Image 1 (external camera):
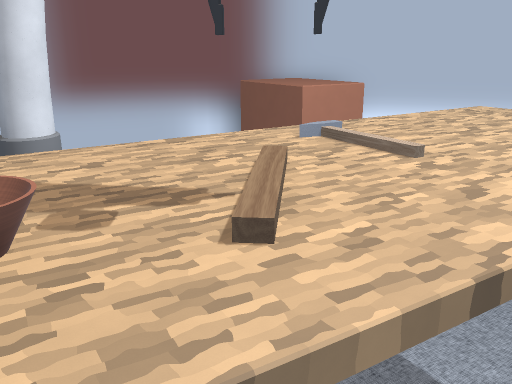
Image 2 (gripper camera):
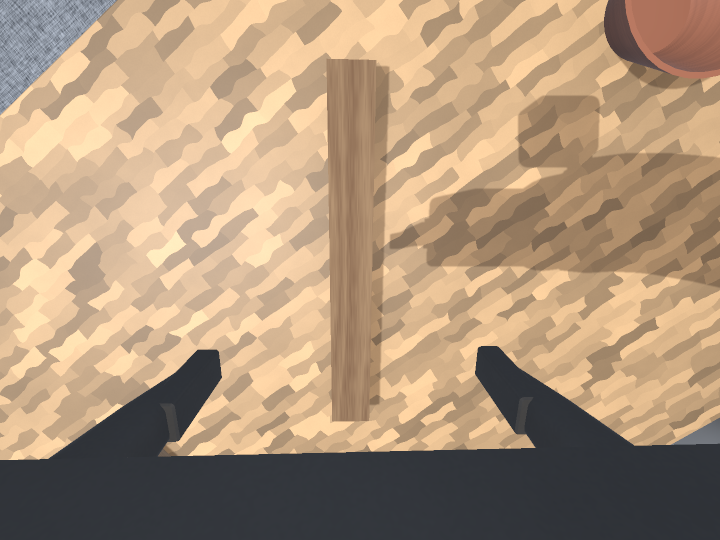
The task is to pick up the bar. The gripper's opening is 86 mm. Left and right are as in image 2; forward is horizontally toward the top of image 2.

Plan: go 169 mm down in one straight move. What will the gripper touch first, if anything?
The table
